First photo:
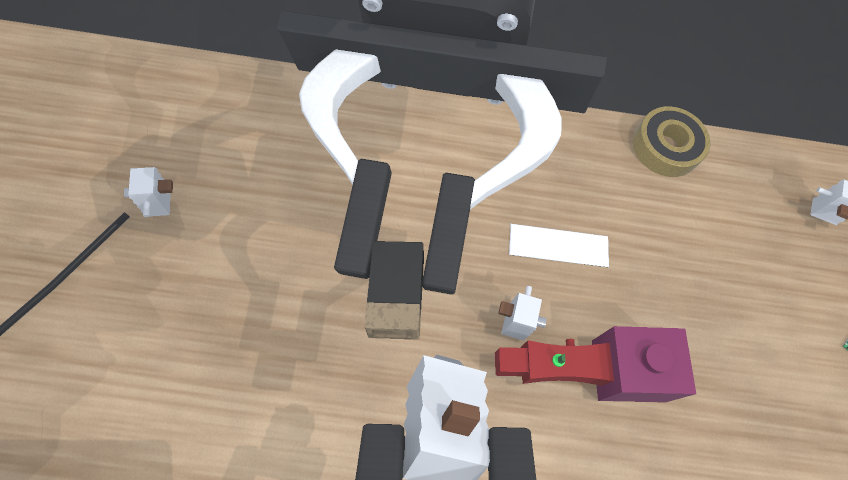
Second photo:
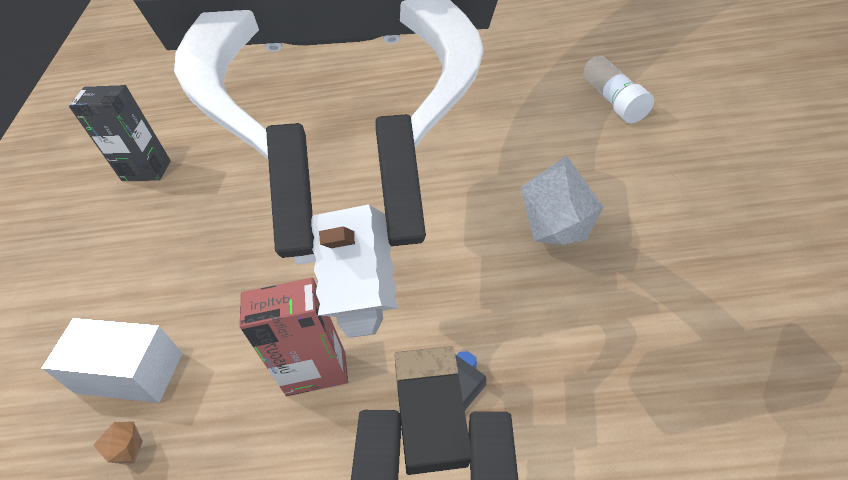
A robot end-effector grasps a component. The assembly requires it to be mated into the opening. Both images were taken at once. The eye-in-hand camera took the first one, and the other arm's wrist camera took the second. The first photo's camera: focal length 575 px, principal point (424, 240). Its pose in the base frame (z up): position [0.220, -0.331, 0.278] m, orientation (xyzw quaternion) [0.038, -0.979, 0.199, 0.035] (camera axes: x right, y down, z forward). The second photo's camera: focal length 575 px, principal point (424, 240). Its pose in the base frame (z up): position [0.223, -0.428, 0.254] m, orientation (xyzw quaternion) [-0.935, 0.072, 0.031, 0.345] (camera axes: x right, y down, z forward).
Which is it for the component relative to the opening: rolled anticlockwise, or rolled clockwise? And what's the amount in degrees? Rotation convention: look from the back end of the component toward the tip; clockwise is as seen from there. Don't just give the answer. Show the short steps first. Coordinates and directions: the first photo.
Across its tip, its midline runs from (434, 357) to (457, 363)
Matched to the opening, that would run from (434, 360) to (458, 361)
So it's rolled about 20° clockwise
Answer: Clockwise, 20 deg
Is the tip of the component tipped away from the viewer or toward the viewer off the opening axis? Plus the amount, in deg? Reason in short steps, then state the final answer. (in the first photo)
If it were straight, the component would be seen about 72° from end-on
It's seen about 50° from end-on
Its back end leans 72 - 50 = 22° toward the viewer, so its tip points away from the viewer
Answer: Away, 22 deg
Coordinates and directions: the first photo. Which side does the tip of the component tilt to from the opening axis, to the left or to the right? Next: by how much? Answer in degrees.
0 deg
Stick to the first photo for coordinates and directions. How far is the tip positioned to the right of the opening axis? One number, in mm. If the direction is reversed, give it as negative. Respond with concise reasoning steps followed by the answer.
Tip at (446, 360), opening at (392, 334)
Gap along the axis ≈ 6.2 mm
Pushed straight in, it lands at (447, 336)
Its miss has a component of 54.8 px to the right
Scale that way ≈ 4.12 px/mm
Offset = 54.8 / 4.12 = 13.3 mm
Answer: +13.3
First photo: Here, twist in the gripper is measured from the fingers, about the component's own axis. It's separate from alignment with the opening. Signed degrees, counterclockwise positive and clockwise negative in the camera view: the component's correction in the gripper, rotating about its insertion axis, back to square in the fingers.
20°
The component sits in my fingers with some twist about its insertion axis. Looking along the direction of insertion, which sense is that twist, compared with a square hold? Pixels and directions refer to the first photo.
Clockwise
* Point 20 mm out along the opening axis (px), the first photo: (385, 417)
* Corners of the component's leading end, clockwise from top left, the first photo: (436, 354), (459, 360), (455, 367), (433, 361)
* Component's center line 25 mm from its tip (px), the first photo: (445, 457)
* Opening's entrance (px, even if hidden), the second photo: (423, 354)
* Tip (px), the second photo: (361, 335)
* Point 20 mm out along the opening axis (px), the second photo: (413, 277)
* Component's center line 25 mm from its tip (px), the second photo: (351, 228)
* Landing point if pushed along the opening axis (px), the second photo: (363, 361)
